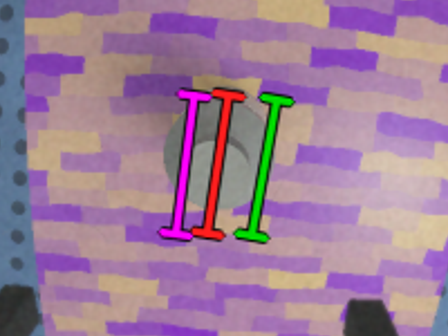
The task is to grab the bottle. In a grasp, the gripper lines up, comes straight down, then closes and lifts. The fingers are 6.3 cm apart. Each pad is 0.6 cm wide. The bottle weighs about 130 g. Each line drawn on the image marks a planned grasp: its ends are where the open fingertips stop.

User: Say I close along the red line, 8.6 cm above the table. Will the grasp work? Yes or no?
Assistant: Yes
